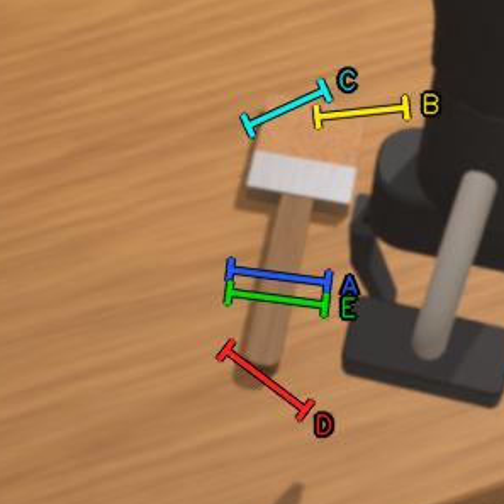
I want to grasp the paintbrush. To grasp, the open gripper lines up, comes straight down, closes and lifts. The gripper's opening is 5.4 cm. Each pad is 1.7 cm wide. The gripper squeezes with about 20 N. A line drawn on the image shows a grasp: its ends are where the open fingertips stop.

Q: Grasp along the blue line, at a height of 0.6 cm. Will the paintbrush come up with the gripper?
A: Yes
